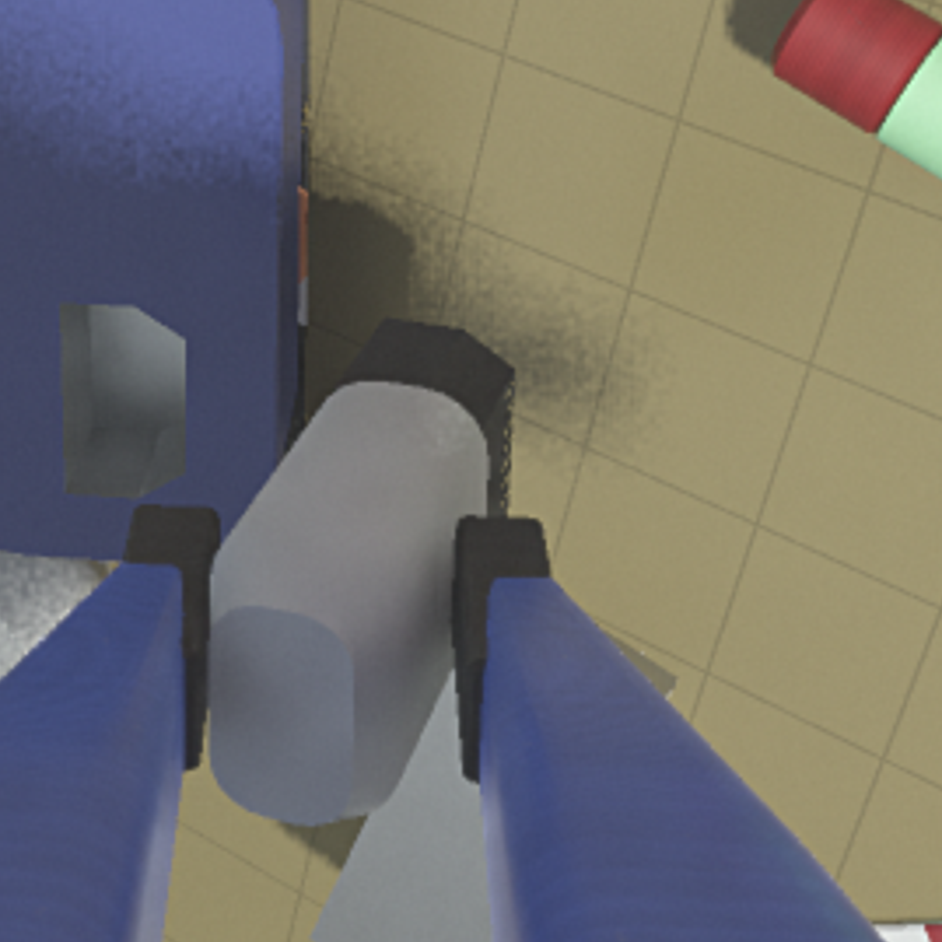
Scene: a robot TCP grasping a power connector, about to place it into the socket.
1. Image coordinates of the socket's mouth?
(123, 403)

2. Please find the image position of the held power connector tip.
(447, 431)

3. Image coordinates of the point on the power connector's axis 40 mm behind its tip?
(315, 656)

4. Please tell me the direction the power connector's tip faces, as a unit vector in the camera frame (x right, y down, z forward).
[0.36, -0.33, 0.87]

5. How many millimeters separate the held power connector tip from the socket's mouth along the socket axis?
19.9 mm

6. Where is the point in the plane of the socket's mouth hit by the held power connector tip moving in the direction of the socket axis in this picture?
(452, 344)

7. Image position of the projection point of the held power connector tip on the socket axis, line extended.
(88, 493)

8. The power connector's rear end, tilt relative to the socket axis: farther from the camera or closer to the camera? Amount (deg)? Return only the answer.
farther, 3 degrees

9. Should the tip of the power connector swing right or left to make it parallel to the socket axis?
left

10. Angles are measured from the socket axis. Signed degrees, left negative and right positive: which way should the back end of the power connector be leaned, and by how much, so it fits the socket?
+13°

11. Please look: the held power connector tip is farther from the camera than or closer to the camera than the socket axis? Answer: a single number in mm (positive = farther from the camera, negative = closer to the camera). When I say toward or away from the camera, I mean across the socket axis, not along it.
-15.7

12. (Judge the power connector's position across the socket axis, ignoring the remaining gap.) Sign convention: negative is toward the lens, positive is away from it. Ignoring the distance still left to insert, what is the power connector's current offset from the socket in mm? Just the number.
-15.7
